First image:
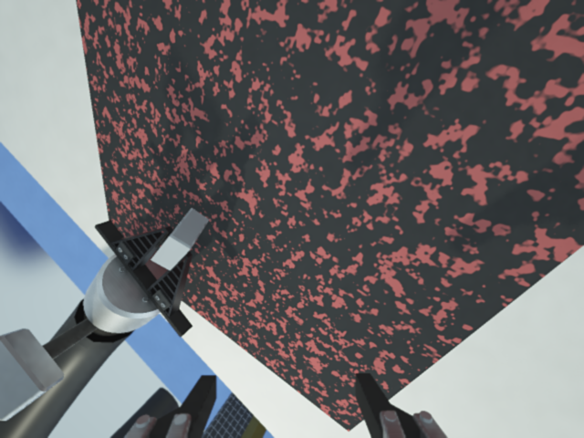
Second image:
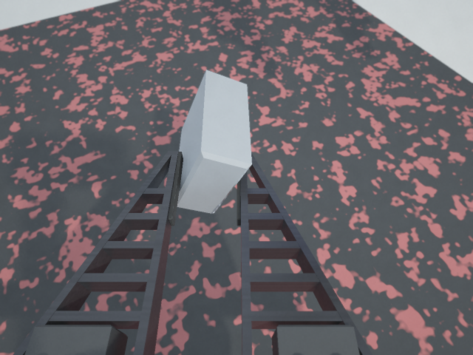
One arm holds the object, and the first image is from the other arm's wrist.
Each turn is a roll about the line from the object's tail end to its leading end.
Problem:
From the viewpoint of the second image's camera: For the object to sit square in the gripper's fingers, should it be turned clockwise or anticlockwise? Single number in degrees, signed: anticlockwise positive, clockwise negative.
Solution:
23.9
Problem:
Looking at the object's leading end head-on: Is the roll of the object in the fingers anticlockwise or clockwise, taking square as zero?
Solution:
anticlockwise
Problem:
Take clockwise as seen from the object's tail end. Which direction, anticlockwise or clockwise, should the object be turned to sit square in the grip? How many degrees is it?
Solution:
anticlockwise, 23.9 degrees
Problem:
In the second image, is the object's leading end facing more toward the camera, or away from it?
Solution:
away
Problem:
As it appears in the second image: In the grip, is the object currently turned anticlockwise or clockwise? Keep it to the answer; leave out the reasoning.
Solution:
clockwise
